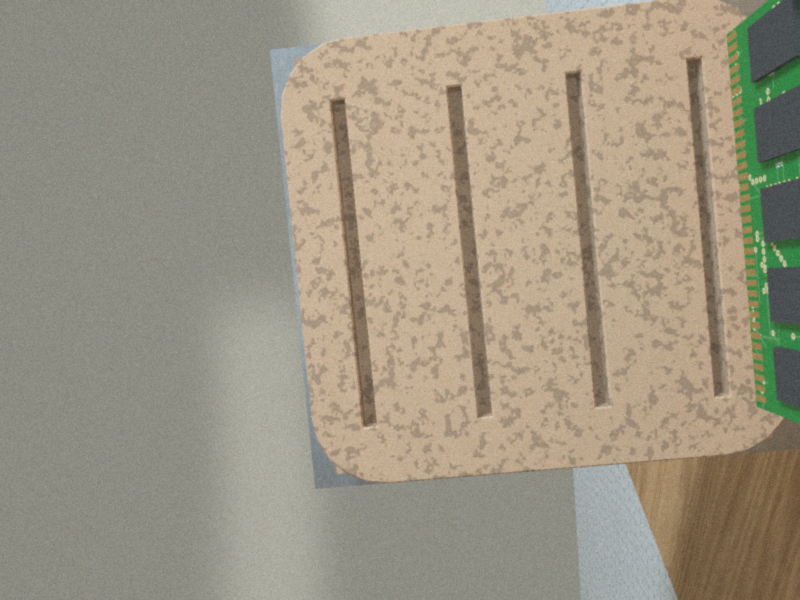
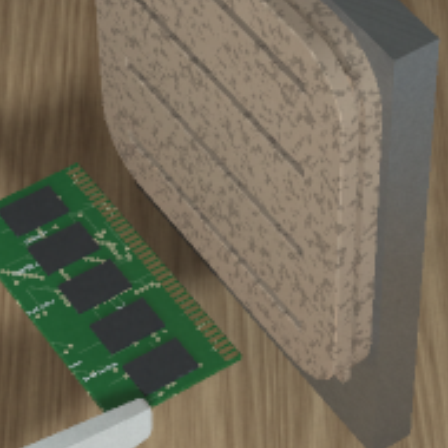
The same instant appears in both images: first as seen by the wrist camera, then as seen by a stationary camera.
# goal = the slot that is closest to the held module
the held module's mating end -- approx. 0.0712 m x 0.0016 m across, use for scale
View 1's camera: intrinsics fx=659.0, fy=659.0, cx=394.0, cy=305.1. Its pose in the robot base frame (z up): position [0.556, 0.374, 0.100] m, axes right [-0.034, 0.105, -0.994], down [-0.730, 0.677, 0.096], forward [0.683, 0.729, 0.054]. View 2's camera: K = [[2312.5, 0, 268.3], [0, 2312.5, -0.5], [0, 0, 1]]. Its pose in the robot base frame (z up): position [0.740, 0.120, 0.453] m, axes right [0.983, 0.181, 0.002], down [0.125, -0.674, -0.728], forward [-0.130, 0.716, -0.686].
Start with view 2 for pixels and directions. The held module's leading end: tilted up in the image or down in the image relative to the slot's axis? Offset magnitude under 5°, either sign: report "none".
none
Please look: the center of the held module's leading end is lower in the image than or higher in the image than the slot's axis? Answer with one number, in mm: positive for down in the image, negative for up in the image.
+0.2
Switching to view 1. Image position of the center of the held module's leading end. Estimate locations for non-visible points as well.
(745, 222)
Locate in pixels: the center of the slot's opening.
(709, 228)
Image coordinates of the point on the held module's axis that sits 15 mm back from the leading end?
(788, 214)
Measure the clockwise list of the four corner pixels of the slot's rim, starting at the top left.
(687, 60), (702, 58), (730, 395), (716, 396)
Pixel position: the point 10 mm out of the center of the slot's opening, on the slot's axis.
(730, 224)
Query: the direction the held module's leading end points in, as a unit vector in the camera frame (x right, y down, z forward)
[0.05, -0.04, 1.00]
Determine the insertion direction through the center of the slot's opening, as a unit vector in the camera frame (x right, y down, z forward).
[0.05, -0.04, 1.00]
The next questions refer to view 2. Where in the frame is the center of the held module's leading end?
(156, 256)
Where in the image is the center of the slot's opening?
(211, 227)
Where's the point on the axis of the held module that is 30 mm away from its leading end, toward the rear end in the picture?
(45, 313)
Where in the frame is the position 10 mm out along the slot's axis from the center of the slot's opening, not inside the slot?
(176, 245)
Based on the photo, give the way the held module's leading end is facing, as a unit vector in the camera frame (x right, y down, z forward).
[0.82, -0.39, 0.42]
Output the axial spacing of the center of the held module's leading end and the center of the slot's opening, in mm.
15.4 mm
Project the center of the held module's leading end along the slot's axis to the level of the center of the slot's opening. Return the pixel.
(211, 228)
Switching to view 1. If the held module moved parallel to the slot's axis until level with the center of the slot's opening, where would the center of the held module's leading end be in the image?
(710, 228)
